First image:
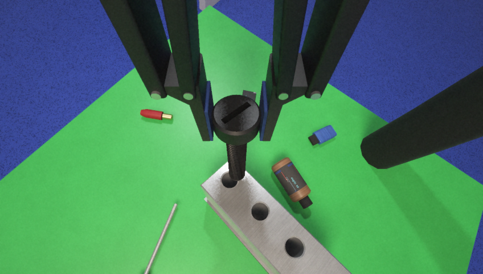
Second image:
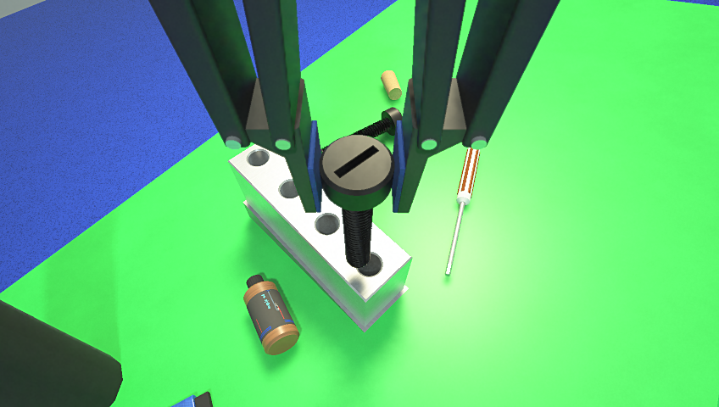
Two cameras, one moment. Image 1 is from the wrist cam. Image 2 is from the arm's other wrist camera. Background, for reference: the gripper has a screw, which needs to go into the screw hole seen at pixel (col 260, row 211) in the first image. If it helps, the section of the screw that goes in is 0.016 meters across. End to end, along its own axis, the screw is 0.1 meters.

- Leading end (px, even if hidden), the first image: x=237, y=173
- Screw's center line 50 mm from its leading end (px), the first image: x=236, y=150
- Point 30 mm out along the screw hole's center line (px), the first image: x=262, y=204
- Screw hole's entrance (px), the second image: x=327, y=223
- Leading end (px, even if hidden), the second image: x=357, y=257
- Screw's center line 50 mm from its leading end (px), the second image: x=357, y=220
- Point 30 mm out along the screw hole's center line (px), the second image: x=323, y=200
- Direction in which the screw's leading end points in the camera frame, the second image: [0.00, 0.51, 0.86]
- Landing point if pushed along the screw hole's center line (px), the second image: x=357, y=266
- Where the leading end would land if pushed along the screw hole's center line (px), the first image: x=237, y=178
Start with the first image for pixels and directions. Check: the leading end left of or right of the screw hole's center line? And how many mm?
Left, 22.1 mm
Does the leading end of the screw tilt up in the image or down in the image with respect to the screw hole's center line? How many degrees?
Down, 2 degrees
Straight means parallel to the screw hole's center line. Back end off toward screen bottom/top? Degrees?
Toward screen top, 2°
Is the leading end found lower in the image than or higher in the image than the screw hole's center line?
Higher
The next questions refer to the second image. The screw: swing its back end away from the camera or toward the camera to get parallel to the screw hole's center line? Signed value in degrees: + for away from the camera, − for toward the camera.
2
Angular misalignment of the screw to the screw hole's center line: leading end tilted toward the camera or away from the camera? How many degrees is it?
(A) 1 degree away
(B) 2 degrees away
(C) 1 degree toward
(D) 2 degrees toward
B
